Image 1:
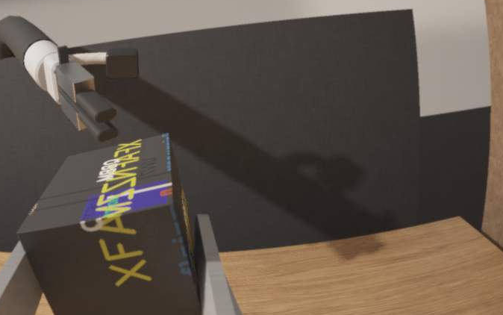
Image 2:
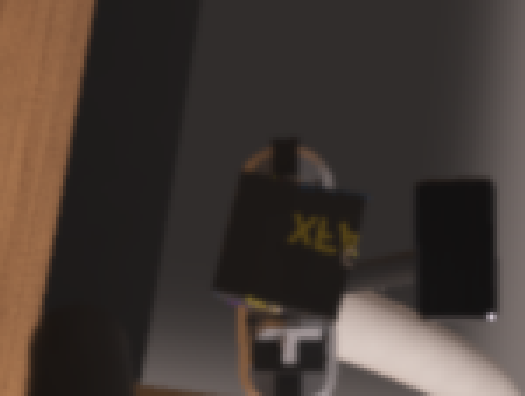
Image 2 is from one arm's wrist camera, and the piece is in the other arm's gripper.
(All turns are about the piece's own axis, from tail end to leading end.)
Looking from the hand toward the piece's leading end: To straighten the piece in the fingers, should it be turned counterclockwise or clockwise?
Clockwise
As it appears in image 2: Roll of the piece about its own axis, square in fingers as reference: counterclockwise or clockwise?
Clockwise
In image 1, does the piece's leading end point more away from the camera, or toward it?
Away
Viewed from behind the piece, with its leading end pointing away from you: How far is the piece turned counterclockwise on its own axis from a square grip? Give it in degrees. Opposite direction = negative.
14
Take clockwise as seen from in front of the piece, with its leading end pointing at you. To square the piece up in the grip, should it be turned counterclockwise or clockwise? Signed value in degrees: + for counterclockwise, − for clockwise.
14
